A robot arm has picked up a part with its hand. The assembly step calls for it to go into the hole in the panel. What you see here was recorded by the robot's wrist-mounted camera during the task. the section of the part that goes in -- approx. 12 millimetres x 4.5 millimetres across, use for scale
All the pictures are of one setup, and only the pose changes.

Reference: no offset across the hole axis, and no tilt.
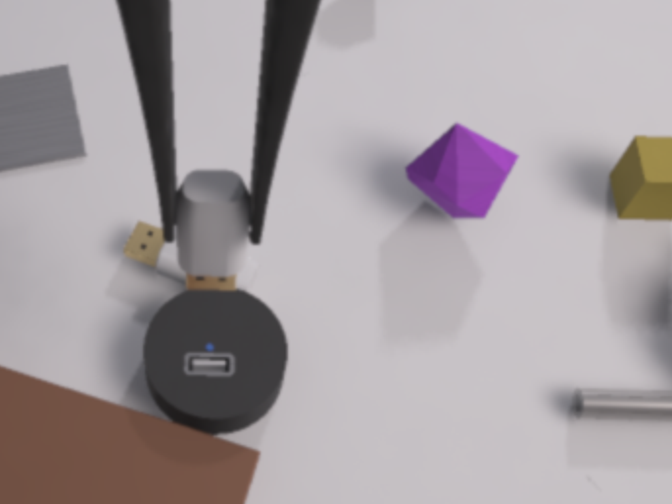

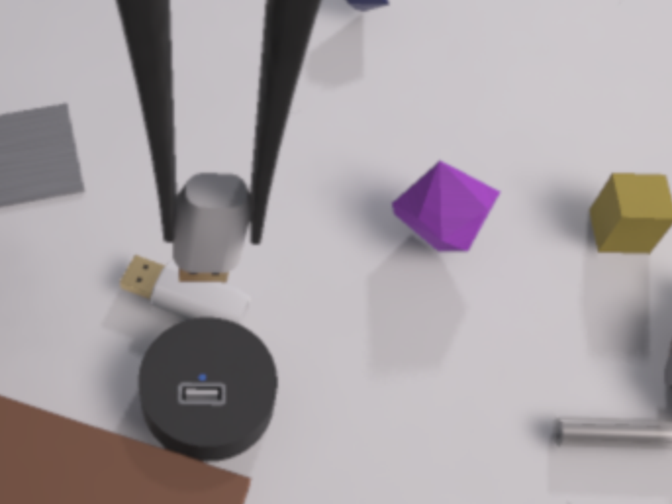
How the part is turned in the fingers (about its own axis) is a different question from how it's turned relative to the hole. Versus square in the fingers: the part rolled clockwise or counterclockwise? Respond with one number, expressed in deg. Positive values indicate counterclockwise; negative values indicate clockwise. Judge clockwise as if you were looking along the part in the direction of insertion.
+2
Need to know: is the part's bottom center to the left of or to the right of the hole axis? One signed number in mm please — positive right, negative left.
+0.1
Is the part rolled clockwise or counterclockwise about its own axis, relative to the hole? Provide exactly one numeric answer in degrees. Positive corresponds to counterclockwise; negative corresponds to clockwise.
+2
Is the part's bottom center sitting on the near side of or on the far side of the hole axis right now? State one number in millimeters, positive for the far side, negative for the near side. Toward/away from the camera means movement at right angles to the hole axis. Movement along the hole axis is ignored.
+3.9
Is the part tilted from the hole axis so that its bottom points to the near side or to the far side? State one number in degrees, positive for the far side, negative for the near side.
+6
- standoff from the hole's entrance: 65.5 mm

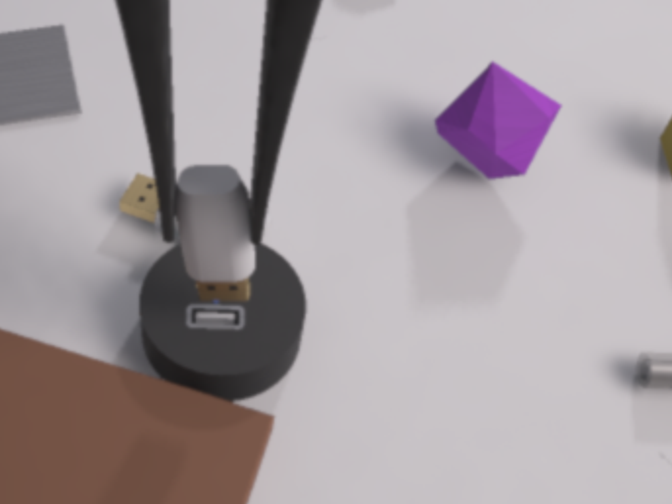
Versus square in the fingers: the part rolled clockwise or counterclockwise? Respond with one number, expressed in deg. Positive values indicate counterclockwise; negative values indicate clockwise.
-2
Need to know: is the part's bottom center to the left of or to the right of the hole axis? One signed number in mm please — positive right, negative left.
+2.1
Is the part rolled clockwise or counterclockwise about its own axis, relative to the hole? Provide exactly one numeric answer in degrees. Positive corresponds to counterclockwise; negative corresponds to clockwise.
-1
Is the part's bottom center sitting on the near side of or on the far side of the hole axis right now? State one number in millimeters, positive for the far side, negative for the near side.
-0.1
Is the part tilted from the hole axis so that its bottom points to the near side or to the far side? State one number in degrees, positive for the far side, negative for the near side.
0
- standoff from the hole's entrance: 10.9 mm

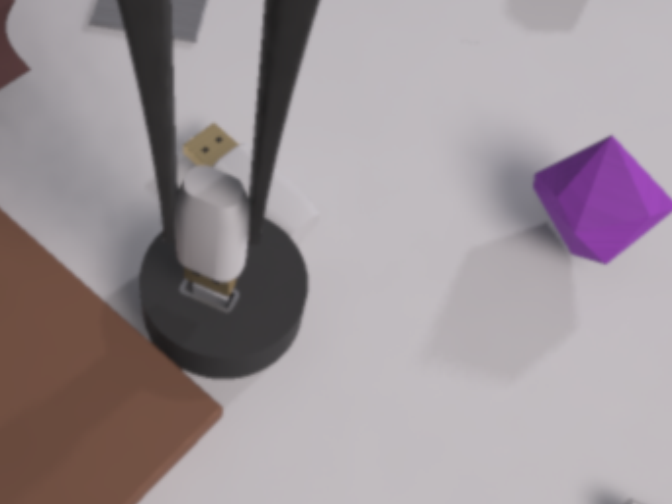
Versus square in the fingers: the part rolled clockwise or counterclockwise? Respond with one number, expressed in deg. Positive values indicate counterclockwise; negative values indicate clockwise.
-25
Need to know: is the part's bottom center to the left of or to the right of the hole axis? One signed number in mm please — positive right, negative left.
0.0
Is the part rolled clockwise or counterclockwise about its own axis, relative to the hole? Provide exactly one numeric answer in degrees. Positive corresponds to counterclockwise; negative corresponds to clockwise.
0
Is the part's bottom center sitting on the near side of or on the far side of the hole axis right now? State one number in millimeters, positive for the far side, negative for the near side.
0.0
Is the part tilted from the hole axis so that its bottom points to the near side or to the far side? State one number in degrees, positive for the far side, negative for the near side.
0
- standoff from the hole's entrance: 5.7 mm

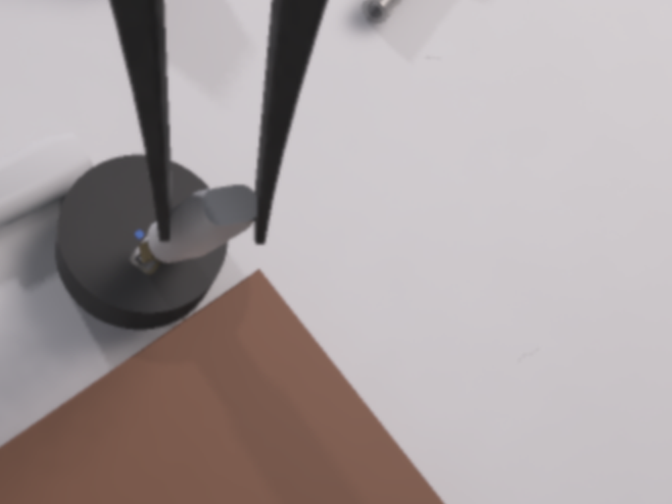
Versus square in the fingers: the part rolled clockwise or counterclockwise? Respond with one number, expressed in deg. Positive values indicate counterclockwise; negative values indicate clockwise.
+17
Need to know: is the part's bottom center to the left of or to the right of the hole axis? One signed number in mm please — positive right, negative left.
+1.8
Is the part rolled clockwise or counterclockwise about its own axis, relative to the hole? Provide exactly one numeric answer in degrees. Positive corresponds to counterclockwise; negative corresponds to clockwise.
-37
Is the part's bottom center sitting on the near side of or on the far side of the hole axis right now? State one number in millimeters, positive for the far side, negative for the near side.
-0.7
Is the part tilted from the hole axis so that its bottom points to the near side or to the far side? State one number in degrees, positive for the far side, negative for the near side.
+4
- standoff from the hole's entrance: 1.3 mm

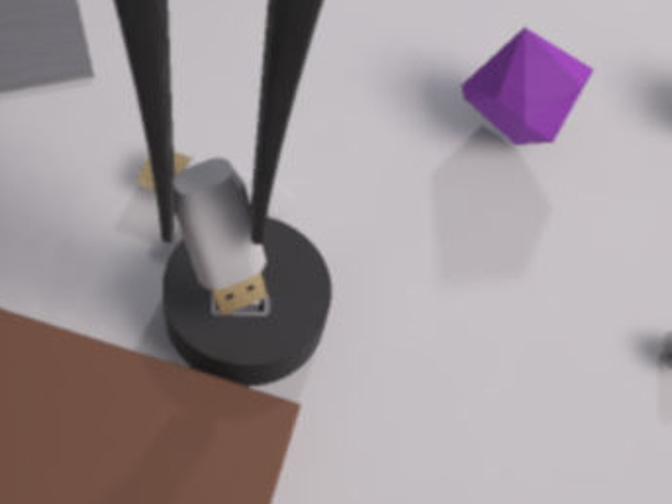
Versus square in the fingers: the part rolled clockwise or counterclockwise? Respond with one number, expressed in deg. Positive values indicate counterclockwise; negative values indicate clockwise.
+20
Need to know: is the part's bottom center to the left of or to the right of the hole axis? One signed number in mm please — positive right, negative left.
+0.3
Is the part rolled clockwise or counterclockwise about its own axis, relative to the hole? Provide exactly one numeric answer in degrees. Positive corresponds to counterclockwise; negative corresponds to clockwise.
+21
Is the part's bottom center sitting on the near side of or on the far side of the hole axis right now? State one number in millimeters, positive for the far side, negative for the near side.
-3.1
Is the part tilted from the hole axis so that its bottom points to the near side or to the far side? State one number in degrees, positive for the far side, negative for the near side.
-11
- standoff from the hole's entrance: 7.6 mm

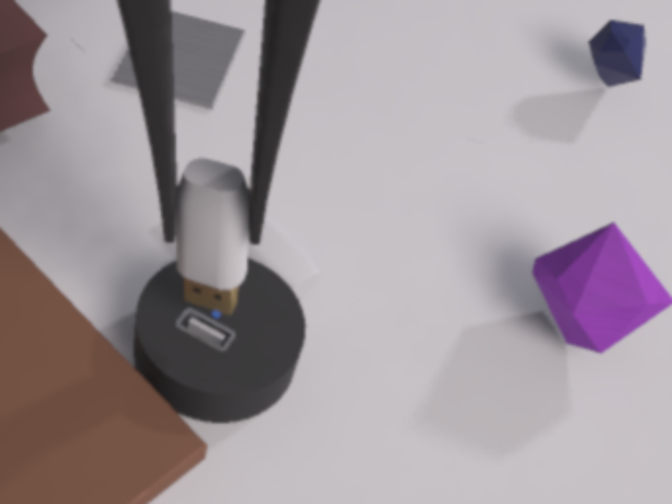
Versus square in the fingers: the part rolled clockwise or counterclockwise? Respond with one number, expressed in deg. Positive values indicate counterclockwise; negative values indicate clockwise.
-21
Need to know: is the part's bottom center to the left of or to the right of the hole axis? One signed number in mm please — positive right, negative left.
0.0
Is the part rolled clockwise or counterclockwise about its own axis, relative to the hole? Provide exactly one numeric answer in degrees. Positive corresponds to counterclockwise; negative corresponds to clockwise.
+8
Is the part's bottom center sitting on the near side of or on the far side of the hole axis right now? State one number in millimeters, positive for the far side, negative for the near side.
+2.2
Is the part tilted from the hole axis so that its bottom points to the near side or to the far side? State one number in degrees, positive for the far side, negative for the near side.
-2
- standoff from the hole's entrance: 8.6 mm

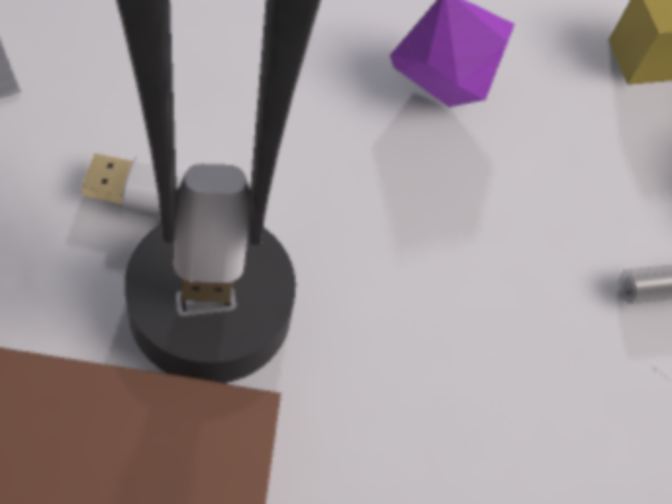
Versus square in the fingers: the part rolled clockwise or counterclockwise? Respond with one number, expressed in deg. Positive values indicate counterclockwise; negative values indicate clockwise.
0
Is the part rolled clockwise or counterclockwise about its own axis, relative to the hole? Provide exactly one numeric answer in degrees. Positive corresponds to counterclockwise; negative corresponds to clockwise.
-9
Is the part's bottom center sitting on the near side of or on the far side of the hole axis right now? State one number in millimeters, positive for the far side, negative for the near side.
-0.1
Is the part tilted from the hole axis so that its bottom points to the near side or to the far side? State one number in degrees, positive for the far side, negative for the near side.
-8
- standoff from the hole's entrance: 3.2 mm
